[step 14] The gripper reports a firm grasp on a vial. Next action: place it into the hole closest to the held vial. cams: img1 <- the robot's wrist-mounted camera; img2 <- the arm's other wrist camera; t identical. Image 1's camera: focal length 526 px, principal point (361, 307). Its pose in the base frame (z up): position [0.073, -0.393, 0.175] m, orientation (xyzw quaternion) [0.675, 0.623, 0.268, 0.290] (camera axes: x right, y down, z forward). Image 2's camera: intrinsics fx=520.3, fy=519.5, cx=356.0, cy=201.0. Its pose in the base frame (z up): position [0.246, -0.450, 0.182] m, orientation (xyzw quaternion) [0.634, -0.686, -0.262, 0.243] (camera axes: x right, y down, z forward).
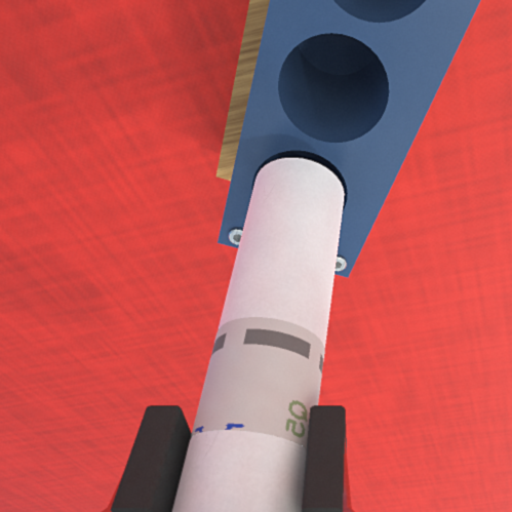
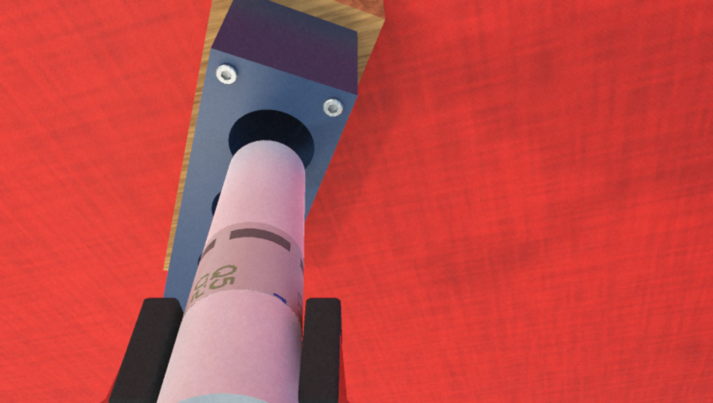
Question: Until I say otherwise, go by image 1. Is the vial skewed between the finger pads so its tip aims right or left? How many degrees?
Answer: 4.4 degrees right
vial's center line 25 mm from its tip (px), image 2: (260, 217)
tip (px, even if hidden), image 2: (267, 173)
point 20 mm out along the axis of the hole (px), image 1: (293, 239)
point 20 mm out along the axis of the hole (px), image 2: (262, 188)
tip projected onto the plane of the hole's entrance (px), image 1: (302, 175)
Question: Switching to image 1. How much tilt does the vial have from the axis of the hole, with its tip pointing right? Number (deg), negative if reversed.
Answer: 1.9
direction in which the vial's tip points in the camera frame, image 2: [-0.08, -0.50, 0.86]
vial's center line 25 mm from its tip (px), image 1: (285, 267)
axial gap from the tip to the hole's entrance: 6 mm
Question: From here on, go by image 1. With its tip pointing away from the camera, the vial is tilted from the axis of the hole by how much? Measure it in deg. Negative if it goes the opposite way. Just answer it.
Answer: -12.4
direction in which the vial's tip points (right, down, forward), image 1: [0.08, -0.85, 0.52]
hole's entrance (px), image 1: (300, 193)
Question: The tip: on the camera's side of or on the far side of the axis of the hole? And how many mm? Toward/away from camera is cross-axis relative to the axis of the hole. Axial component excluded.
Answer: 6 mm to the camera's side
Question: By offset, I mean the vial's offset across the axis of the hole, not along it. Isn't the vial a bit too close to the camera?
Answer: Yes
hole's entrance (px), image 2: (271, 146)
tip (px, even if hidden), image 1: (300, 189)
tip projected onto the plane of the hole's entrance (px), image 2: (270, 160)
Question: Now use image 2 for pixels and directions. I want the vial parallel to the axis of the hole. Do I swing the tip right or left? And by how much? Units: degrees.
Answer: 1.1 degrees right
